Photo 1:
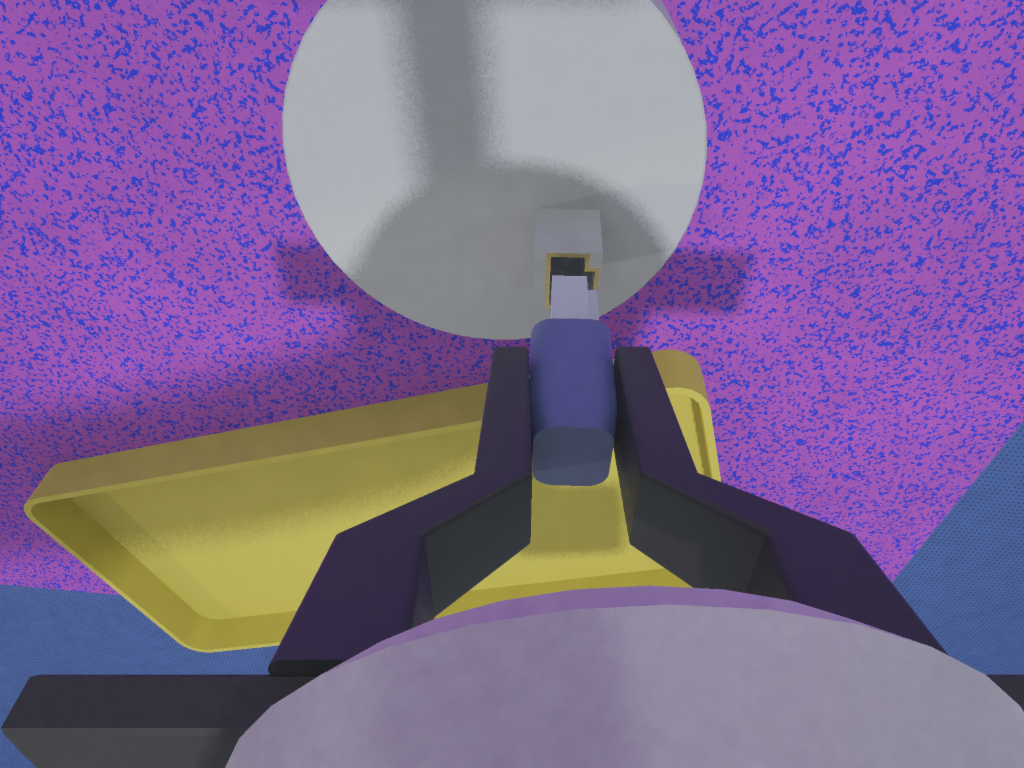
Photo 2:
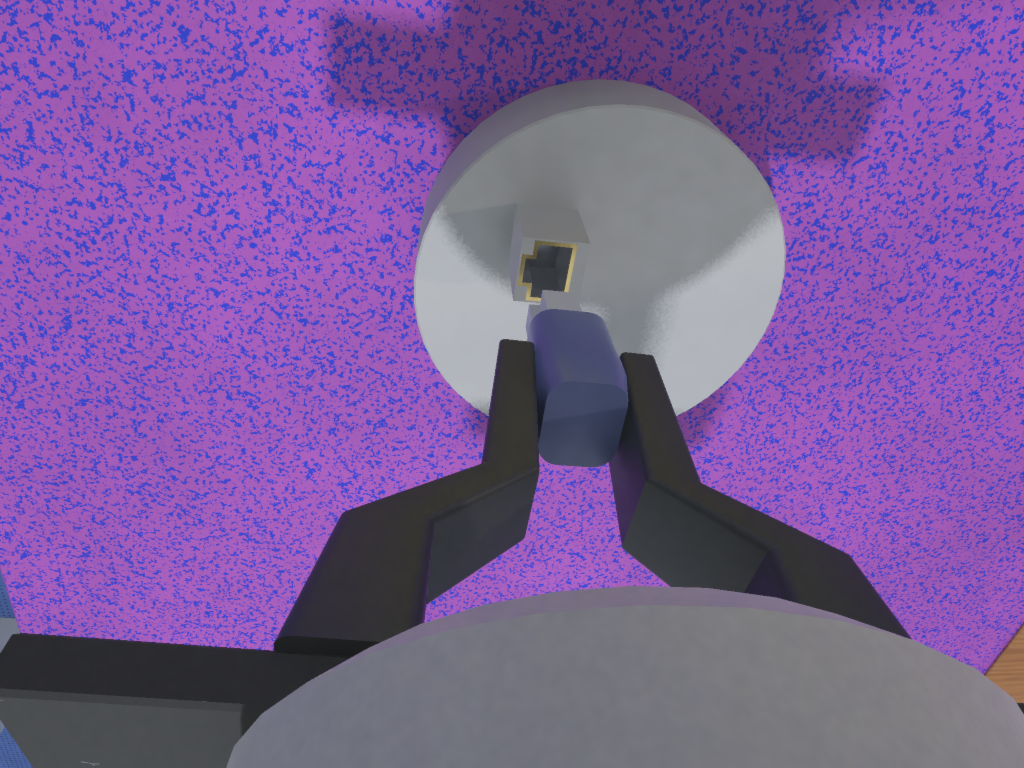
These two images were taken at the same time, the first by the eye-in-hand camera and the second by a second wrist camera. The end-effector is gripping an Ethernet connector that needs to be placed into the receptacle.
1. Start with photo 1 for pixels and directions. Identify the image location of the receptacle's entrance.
[566, 282]
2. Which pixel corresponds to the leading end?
[567, 298]
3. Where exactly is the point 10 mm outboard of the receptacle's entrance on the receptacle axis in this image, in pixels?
[566, 309]
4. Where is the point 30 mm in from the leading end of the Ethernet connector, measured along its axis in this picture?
[570, 415]
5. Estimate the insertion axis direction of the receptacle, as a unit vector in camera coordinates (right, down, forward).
[0.05, -0.67, 0.74]
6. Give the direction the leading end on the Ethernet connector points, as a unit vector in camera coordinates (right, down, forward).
[0.04, -0.73, 0.68]
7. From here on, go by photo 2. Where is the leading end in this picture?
[554, 317]
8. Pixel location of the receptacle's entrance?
[550, 272]
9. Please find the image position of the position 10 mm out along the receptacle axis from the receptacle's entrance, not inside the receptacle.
[556, 295]
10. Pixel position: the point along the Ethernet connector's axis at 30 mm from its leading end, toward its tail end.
[574, 395]
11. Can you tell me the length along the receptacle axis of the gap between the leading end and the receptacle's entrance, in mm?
11.9 mm
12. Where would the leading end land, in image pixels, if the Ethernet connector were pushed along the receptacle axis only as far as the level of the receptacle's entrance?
[548, 289]
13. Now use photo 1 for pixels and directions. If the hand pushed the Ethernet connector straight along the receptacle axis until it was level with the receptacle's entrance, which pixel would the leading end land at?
[567, 265]
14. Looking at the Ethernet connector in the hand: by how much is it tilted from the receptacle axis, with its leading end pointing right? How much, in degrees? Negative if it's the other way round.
-1
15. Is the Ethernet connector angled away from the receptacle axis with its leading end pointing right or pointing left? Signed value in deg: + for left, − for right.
1
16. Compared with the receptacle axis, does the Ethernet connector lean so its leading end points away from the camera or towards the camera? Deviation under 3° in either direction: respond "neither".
Towards
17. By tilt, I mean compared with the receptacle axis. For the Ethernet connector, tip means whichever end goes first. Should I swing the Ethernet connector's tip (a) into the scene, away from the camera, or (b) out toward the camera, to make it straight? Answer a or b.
a
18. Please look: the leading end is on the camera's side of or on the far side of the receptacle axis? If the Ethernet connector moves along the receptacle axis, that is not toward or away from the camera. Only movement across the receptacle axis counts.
Camera's side
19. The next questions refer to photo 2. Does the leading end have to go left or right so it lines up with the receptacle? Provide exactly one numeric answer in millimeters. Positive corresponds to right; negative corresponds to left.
1.4
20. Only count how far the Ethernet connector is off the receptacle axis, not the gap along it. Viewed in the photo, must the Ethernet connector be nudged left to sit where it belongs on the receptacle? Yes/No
No
